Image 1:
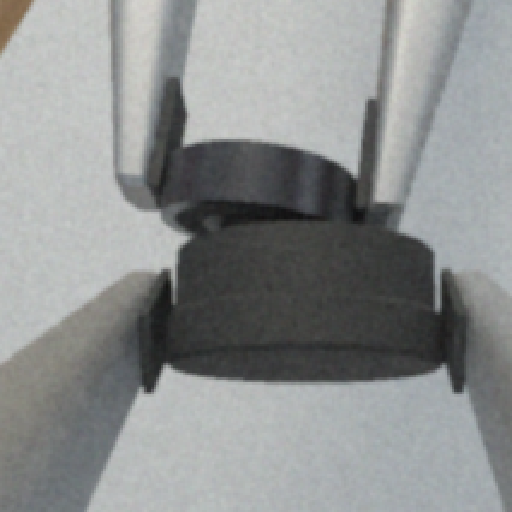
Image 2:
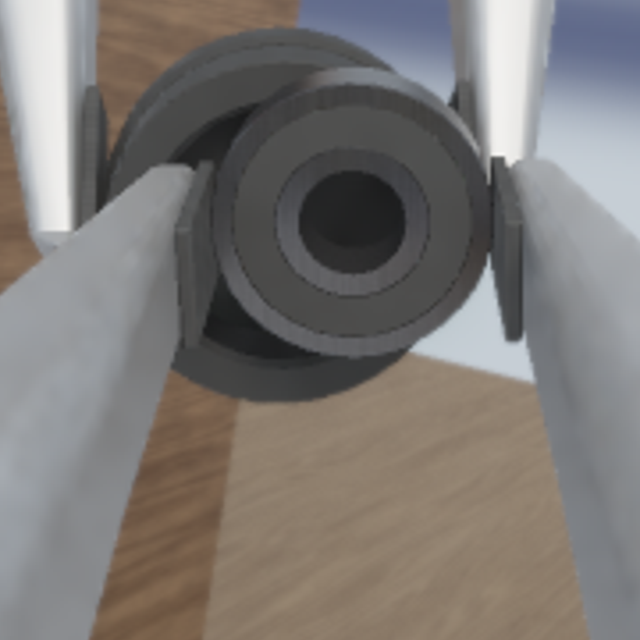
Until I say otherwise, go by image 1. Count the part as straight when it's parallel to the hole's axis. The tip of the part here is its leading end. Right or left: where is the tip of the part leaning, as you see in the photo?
left
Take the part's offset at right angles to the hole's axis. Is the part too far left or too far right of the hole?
left
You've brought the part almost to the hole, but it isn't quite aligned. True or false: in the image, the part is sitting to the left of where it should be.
True
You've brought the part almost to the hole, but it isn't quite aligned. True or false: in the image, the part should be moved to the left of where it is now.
False
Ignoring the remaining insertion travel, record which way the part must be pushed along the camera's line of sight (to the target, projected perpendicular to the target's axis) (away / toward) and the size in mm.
Away, 6.2 mm
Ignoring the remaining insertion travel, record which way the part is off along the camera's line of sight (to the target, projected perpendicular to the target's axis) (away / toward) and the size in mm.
Toward, 6.2 mm
